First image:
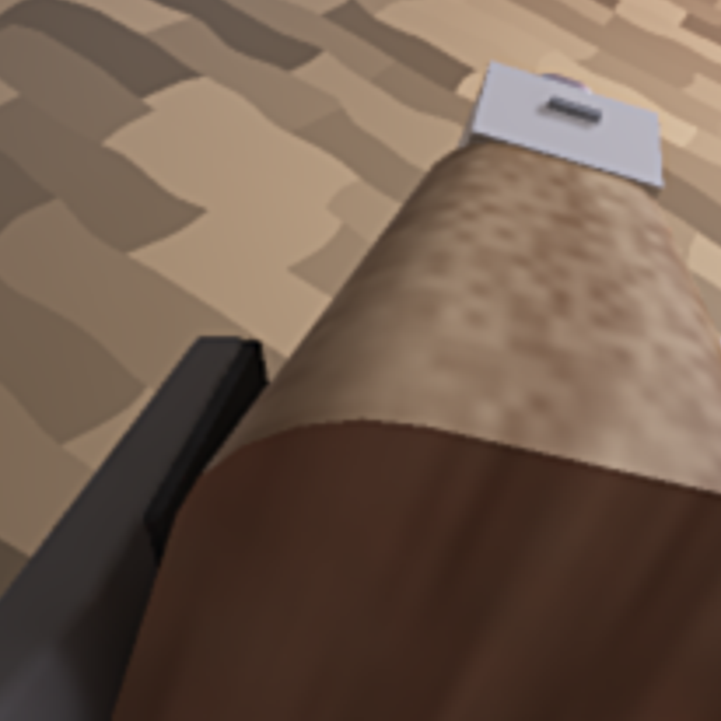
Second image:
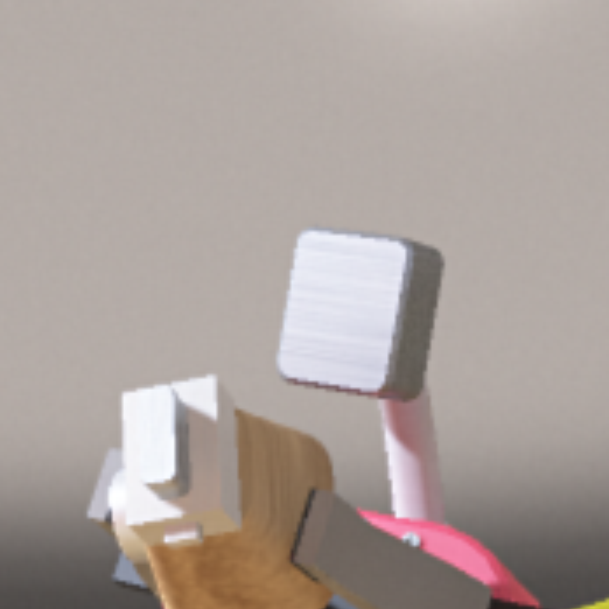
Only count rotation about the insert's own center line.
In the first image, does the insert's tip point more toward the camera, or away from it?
Away

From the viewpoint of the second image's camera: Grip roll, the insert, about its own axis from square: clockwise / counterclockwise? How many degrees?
Counterclockwise, 23 degrees

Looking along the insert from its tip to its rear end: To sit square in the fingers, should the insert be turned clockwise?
Yes

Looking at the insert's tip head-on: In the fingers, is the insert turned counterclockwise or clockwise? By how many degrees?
Counterclockwise, 23 degrees

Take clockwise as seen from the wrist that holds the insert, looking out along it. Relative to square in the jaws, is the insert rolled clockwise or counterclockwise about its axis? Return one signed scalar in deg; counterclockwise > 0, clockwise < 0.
-23
